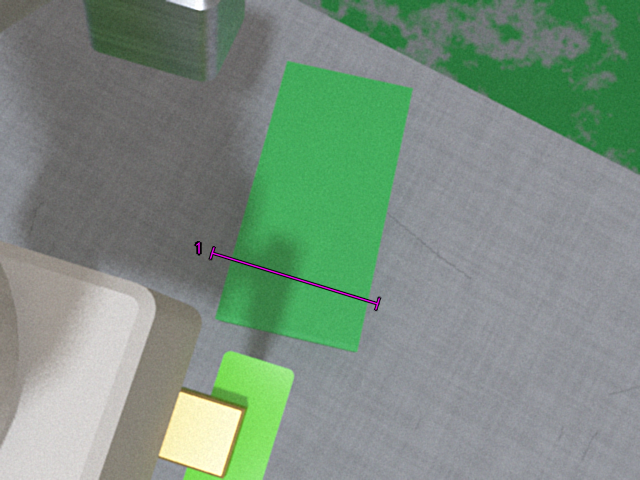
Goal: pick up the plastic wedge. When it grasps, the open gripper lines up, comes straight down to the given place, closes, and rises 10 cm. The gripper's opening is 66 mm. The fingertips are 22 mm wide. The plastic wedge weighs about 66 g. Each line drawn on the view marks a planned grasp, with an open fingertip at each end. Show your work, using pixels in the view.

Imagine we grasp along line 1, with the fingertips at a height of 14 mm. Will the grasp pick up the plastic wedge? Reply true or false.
Open fingertips: [212, 253] and [377, 303]
Way in: clear.
The fingers overlap it by 6 mm from their tips.
Width at the pads: 54 mm
Once gripped, the pads press on it head-on.
Weight: about 66 g
Center of mass: [311, 233], 20 mm horizontally from the middle of where it's gripped
The pads can hold that.
Answer: true
